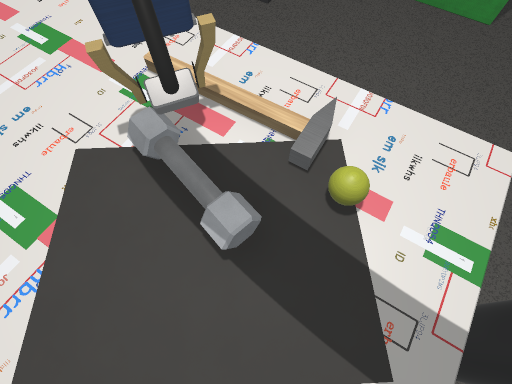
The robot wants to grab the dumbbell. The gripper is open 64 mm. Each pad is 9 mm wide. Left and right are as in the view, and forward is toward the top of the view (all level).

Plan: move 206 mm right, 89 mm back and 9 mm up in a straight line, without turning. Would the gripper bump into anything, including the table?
No.
